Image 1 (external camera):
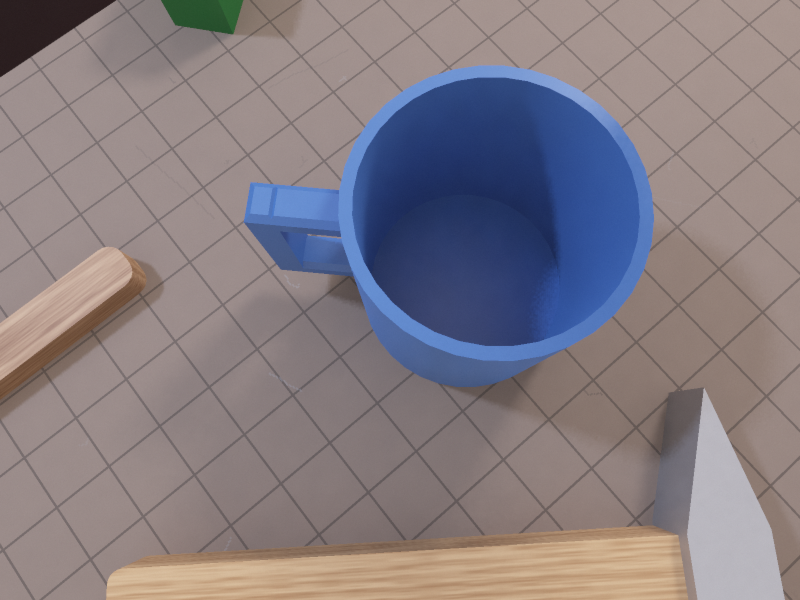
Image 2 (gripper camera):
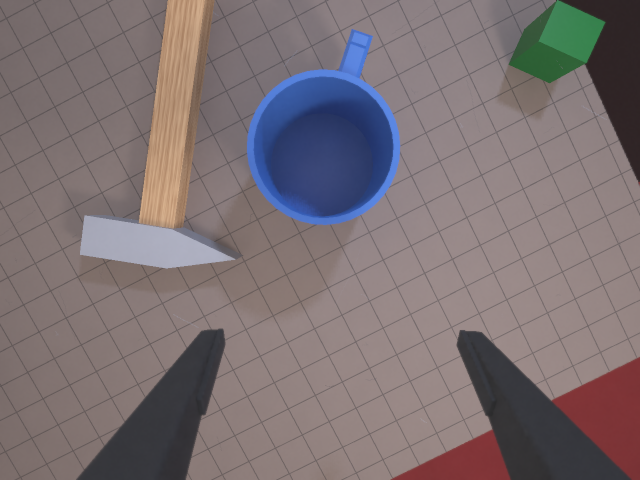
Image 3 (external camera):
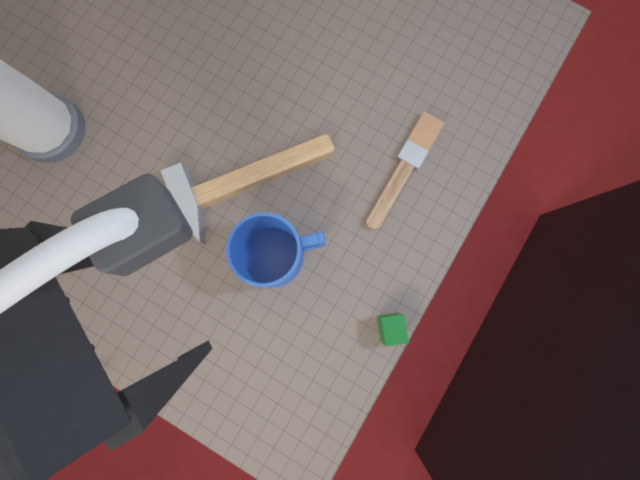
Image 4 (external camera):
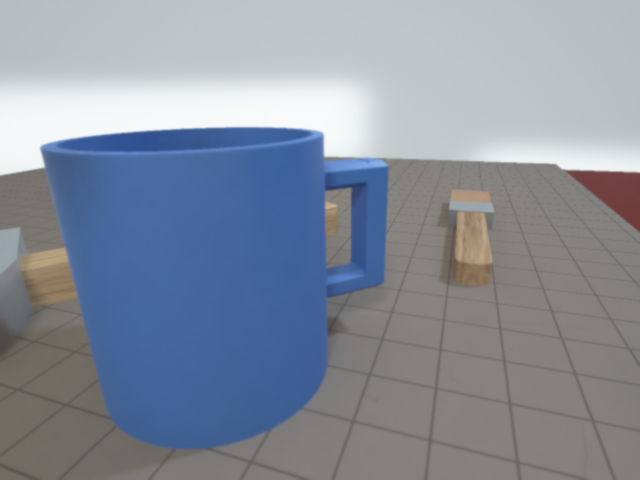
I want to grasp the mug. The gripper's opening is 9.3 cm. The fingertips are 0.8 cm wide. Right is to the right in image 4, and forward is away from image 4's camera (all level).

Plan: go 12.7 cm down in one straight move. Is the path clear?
Yes
